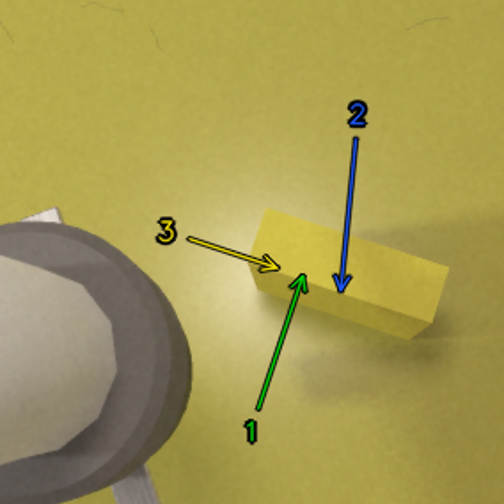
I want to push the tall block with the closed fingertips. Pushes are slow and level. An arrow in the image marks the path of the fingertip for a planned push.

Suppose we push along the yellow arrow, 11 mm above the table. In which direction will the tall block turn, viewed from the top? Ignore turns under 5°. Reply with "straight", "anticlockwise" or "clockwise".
straight
